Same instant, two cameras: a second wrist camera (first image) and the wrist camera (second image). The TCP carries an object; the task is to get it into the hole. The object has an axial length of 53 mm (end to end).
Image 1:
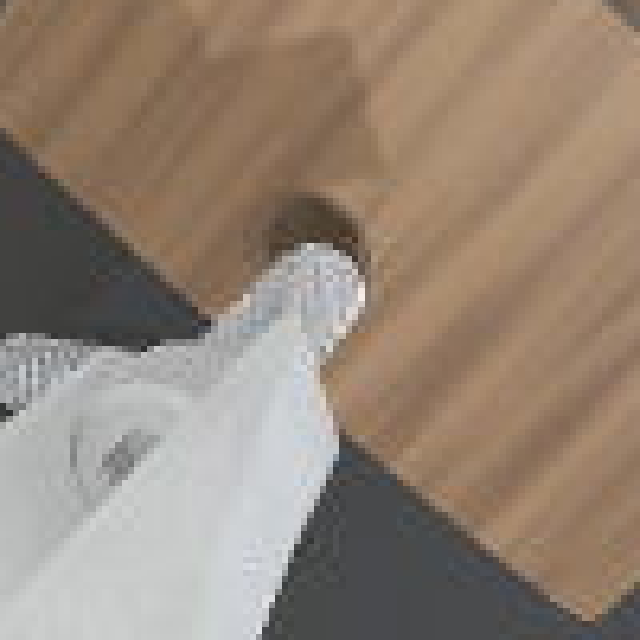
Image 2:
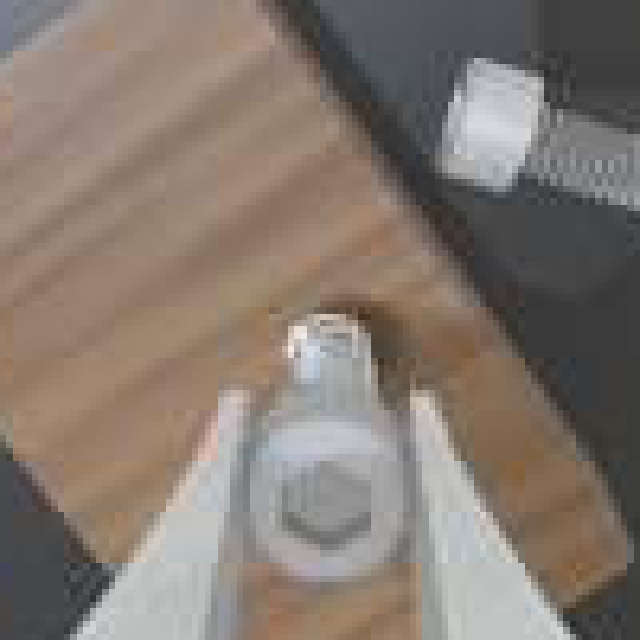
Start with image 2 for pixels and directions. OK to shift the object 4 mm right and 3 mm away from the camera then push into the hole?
Yes. It's already straight, so go ahead.

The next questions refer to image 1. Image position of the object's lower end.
[319, 287]

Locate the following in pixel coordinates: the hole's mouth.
[306, 251]

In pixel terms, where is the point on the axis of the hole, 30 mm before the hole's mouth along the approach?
[227, 343]

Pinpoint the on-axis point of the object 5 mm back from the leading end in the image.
[307, 301]

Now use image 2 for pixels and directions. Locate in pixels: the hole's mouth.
[355, 353]

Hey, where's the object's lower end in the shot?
[329, 352]

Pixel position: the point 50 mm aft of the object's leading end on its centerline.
[327, 496]

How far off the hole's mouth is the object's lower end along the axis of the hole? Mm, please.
8 mm

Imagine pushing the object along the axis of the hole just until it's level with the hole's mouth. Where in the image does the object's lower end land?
[329, 336]

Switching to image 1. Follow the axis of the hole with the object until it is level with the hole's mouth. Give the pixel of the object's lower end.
[337, 264]

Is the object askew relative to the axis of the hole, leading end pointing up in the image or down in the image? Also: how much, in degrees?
down, 1°
